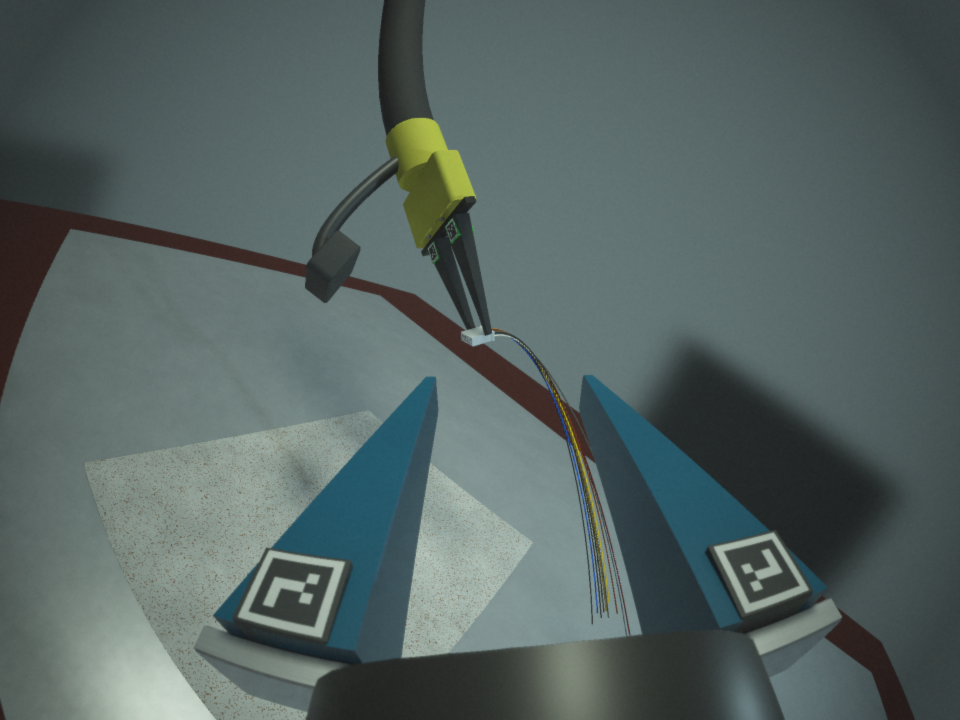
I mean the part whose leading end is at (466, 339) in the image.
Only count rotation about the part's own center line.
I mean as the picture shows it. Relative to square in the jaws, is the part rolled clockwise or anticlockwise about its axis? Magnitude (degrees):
29 degrees clockwise
